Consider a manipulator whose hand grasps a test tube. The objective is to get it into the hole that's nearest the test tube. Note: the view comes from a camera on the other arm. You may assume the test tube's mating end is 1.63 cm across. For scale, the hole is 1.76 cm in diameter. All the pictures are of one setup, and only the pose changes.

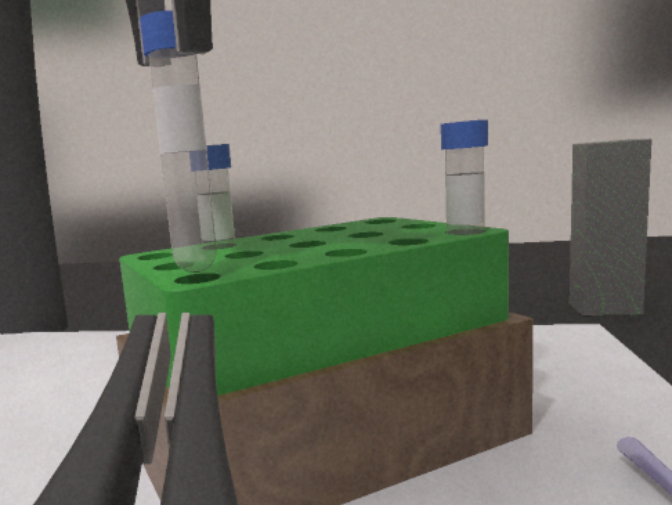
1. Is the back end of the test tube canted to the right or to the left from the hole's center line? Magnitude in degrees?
0.0°

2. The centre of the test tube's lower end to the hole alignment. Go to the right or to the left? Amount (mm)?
0.0 mm

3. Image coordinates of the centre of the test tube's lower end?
[196, 271]

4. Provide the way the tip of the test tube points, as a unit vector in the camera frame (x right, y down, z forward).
[0.09, 0.98, 0.20]

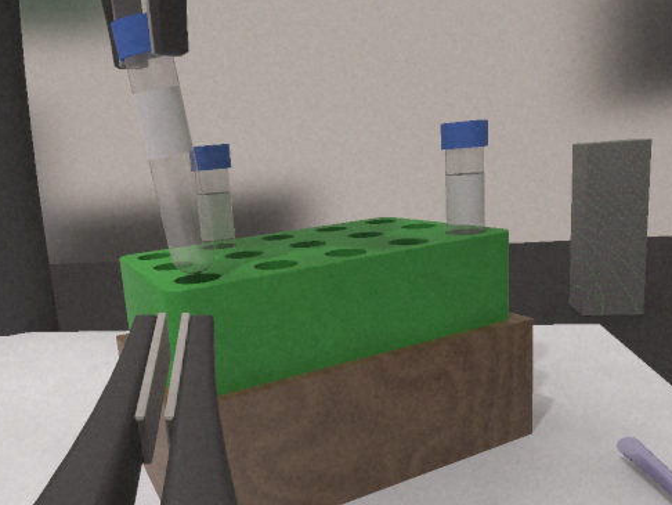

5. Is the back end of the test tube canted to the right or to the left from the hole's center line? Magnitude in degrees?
Left, 6.2°

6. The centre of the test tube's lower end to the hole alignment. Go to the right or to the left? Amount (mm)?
Left, 0.2 mm

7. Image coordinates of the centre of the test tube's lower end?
[197, 272]

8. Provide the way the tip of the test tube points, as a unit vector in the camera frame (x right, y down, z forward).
[0.19, 0.95, 0.26]

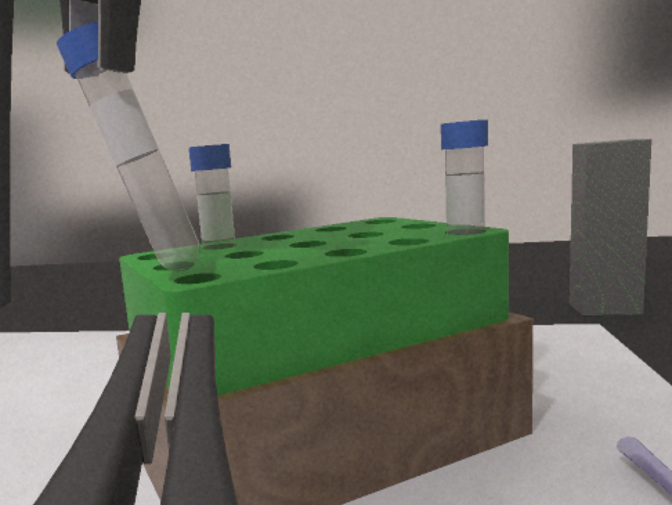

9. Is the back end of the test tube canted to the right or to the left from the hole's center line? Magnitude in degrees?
Left, 17.0°

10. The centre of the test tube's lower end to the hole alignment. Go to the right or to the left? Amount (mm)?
Right, 3.6 mm

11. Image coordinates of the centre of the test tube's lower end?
[186, 269]

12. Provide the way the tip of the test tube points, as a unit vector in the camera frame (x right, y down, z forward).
[0.38, 0.91, 0.17]

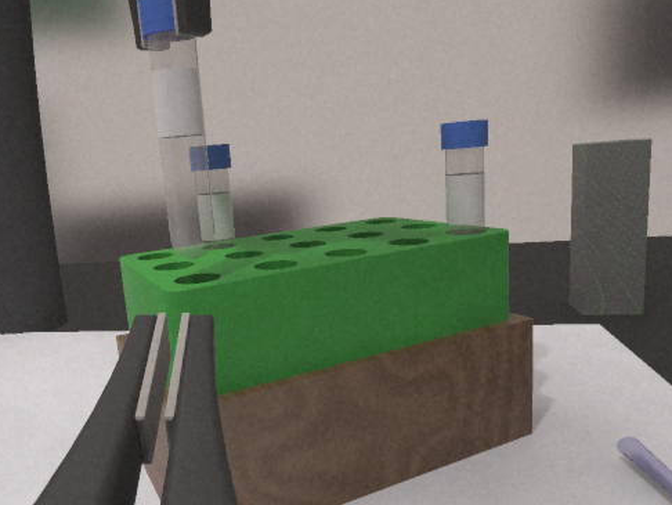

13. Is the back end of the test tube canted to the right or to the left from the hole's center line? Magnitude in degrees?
Right, 0.2°

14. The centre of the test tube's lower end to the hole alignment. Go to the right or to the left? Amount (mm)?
0.0 mm

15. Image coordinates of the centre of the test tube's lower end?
[195, 257]

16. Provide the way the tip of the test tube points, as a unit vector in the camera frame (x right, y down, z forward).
[0.08, 0.98, 0.20]

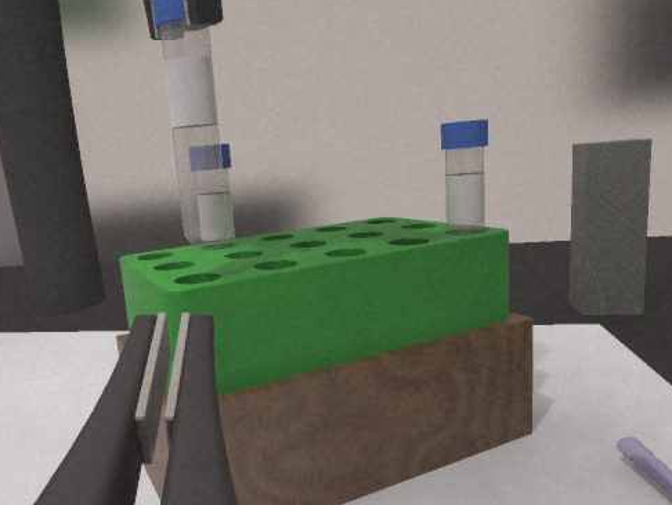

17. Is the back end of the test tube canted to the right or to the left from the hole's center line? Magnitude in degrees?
0.0°

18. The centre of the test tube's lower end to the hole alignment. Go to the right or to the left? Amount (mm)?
Left, 5.0 mm

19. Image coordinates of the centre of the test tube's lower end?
[208, 248]

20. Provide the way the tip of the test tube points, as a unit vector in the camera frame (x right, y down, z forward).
[0.09, 0.98, 0.20]

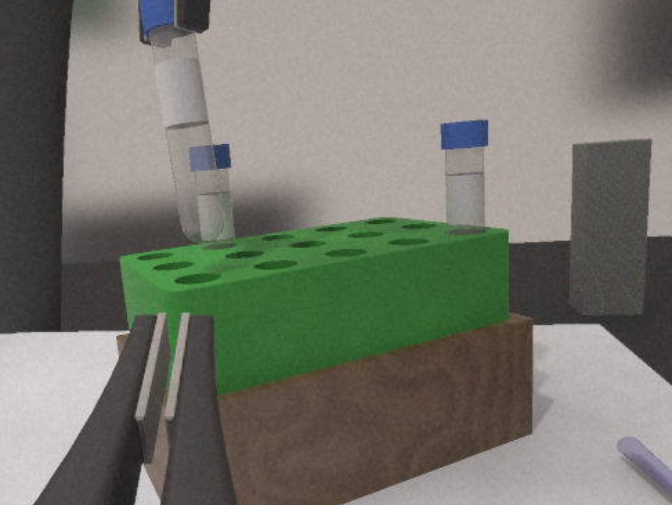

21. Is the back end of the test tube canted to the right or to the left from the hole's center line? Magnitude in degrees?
Left, 3.1°

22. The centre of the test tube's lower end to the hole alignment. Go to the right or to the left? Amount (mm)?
Left, 4.6 mm

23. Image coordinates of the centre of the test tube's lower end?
[206, 242]

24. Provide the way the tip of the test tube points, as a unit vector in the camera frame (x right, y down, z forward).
[0.15, 0.98, 0.14]

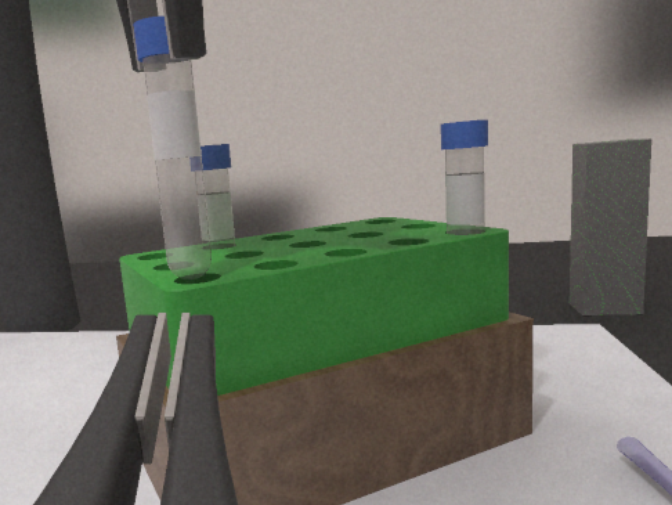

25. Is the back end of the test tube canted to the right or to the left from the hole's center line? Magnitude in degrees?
0.0°

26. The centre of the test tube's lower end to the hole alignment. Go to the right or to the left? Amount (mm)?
Right, 2.1 mm

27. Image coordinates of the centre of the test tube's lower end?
[191, 278]

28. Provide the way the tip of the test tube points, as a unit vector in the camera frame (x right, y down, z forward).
[0.09, 0.98, 0.20]

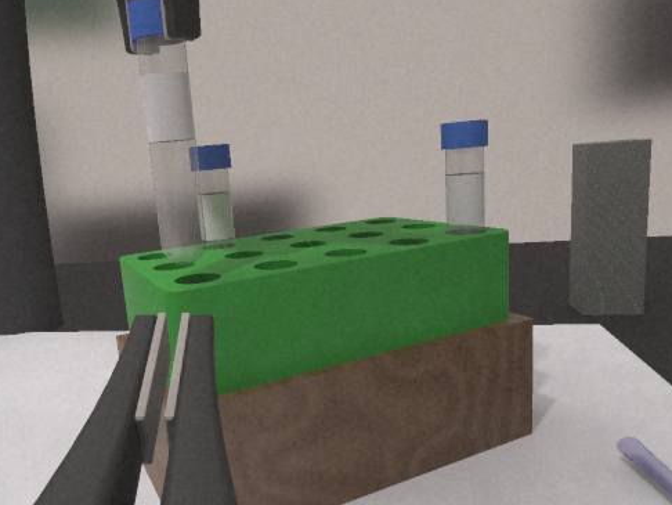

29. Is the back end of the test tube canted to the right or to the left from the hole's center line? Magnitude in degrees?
0.0°

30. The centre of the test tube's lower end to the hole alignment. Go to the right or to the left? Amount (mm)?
Right, 3.5 mm

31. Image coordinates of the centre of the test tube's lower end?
[186, 263]

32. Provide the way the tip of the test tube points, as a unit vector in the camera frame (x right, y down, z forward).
[0.09, 0.98, 0.20]
